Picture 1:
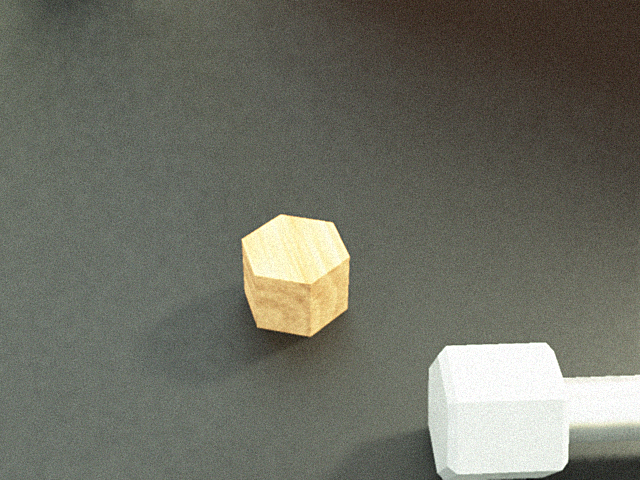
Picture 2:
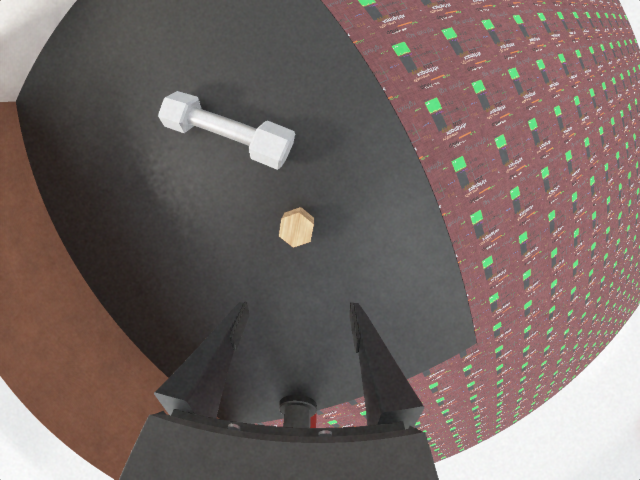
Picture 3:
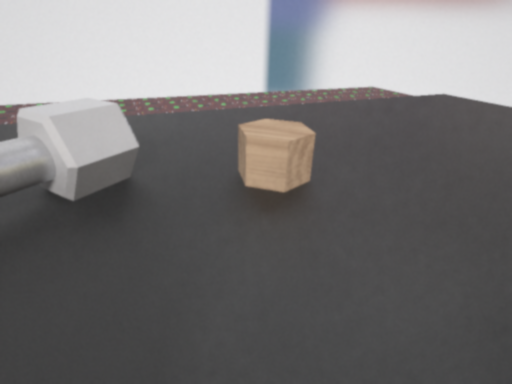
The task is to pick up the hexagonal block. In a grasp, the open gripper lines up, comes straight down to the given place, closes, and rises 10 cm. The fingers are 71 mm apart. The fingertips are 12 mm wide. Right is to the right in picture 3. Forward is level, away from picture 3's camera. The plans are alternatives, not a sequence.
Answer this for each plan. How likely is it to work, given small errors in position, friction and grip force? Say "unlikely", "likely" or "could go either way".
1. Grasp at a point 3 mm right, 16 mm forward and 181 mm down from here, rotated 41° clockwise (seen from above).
unlikely
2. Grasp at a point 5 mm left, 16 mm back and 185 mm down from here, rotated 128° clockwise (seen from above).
likely
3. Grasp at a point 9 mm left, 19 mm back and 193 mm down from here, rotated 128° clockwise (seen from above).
likely
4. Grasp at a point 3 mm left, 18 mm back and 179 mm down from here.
likely
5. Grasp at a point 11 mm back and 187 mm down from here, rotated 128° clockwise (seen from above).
likely
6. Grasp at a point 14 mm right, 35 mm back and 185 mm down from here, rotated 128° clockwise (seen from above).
unlikely
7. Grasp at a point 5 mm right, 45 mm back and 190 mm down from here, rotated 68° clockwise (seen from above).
unlikely
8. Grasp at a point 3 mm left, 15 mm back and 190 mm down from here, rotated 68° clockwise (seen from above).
likely
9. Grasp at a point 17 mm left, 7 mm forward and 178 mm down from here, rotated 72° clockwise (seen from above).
unlikely
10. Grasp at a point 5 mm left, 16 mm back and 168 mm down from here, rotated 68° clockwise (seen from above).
could go either way
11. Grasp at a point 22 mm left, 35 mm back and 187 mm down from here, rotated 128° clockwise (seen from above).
unlikely
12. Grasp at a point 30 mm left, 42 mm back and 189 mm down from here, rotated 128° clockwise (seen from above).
unlikely
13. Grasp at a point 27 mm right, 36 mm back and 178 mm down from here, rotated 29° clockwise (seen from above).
unlikely
